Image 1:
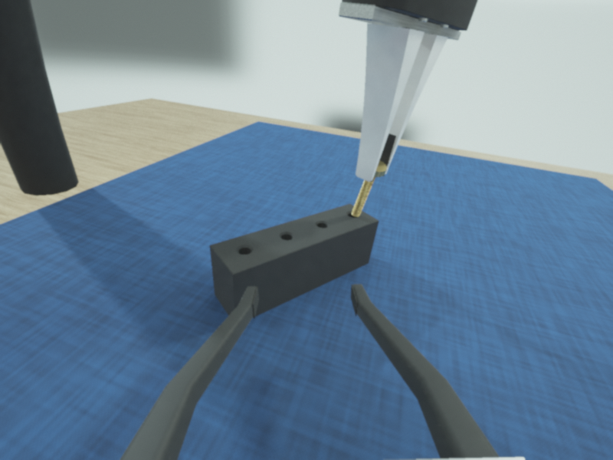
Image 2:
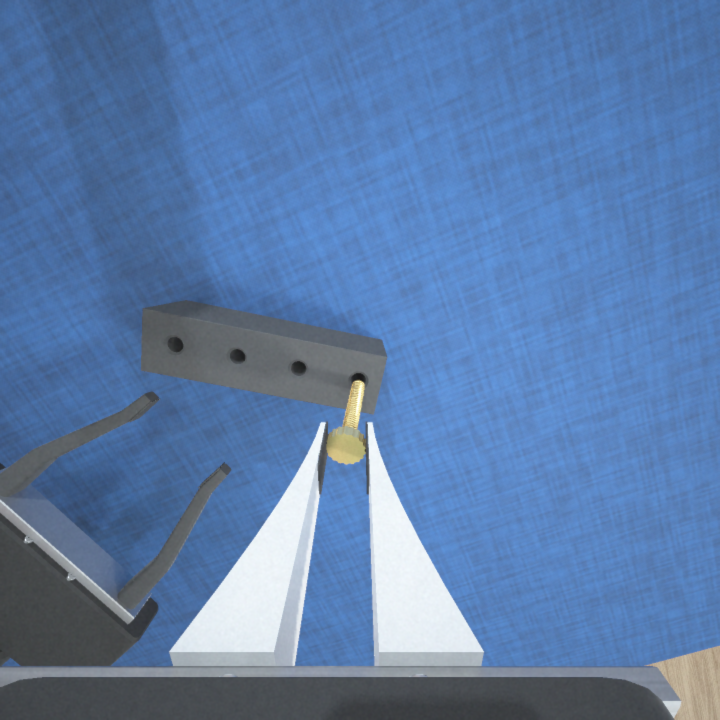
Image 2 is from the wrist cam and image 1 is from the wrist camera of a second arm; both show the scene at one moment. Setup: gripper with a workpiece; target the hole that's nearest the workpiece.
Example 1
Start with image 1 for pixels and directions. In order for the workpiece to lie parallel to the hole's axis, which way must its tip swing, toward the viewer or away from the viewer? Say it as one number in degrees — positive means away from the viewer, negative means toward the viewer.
-12

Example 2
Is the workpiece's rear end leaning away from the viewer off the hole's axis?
No

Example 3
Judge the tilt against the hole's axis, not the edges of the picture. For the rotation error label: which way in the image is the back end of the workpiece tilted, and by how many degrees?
Right, 8°

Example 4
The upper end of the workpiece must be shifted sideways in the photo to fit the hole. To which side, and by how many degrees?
Left, 8°

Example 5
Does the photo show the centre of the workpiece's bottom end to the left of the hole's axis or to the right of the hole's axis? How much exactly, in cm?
Right, 0.24 cm

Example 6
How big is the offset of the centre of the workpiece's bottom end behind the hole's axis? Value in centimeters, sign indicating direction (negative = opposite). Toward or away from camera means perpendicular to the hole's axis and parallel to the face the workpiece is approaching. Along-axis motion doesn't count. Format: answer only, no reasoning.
-0.12

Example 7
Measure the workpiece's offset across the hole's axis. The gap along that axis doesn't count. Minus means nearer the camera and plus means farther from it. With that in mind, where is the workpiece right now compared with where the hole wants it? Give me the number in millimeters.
-1.2 mm
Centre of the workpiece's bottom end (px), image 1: x=355, y=214
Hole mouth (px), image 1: x=352, y=214
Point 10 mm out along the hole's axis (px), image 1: x=354, y=204
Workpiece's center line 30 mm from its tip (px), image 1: x=365, y=188
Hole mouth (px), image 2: x=358, y=380
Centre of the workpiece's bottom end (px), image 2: x=358, y=385
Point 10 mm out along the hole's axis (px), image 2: x=358, y=386
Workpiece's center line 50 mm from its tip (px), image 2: x=346, y=442
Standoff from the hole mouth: 0.10 cm
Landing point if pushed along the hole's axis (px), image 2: x=358, y=385
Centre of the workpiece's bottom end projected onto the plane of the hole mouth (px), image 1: x=355, y=215
